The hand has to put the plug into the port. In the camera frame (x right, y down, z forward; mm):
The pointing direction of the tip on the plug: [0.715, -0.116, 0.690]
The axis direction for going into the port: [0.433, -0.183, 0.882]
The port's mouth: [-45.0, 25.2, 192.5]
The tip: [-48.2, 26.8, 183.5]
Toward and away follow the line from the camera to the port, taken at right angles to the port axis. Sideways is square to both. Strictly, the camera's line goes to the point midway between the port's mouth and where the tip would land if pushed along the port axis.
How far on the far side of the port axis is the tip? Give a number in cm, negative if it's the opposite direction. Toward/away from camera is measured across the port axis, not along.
-0.11

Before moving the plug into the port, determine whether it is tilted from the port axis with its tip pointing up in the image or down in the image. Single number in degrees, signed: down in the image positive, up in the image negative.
11

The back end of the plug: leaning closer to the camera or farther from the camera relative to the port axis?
Farther
